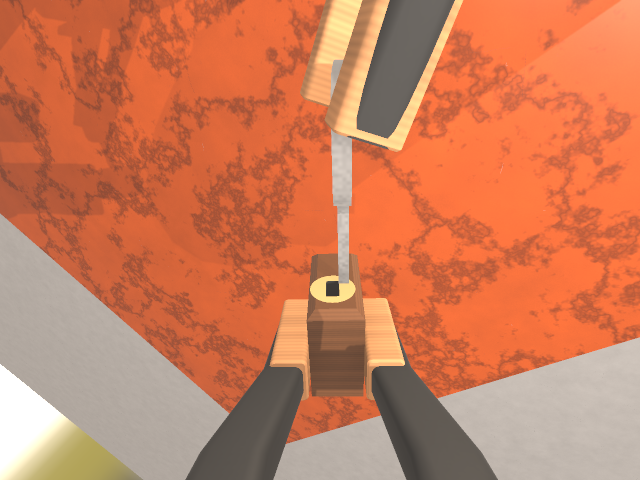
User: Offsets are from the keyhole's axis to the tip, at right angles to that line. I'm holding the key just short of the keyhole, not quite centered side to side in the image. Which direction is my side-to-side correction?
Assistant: Leftward.
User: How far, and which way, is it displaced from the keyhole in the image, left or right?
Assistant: 3 mm right
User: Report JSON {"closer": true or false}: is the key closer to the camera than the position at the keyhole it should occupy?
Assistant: {"closer": false}
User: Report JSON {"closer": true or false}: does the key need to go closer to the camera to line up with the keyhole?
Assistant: {"closer": true}
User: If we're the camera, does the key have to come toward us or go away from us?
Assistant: toward us
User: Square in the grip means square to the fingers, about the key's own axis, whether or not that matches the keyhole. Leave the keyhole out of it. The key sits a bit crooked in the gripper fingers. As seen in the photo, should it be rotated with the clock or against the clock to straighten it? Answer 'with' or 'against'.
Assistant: against
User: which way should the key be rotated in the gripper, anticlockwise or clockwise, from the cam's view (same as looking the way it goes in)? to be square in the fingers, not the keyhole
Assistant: anticlockwise
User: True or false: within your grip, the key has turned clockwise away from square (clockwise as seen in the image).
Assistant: True
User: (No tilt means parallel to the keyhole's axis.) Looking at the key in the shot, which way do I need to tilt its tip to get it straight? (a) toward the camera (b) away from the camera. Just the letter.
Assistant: a
